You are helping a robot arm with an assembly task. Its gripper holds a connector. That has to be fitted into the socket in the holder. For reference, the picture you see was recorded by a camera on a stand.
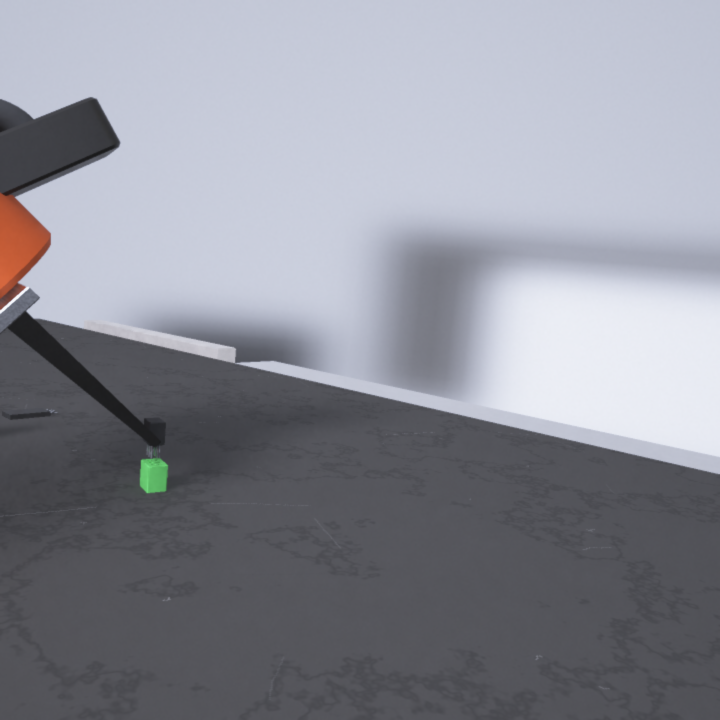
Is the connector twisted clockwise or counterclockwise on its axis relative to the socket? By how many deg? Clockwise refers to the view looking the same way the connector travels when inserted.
Hard to tell from this view: somewhere between 7.0 deg clockwise and 21.0 deg counterclockwise. A closer look or another angle would help.
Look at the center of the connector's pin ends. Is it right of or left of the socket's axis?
Left
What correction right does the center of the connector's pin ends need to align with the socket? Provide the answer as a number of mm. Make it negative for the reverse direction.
1.1
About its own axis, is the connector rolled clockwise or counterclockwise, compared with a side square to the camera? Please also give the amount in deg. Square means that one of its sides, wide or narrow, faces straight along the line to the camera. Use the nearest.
Hard to tell from this view: probably between 7.0 deg clockwise and 21.0 deg counterclockwise. I'd look again from closer, or from another side.
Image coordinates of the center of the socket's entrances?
(154, 462)
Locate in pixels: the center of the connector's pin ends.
(152, 456)
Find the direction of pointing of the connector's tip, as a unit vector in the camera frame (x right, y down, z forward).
[-0.10, 0.99, 0.11]
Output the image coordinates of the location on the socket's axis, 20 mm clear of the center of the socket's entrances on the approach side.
(156, 424)
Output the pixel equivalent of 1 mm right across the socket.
2.0
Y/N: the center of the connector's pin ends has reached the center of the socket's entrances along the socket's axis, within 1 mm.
No
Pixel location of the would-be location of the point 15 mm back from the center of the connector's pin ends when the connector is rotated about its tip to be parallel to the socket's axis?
(154, 428)
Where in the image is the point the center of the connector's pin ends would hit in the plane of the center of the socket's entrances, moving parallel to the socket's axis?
(152, 461)
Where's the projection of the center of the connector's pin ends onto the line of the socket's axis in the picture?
(154, 457)
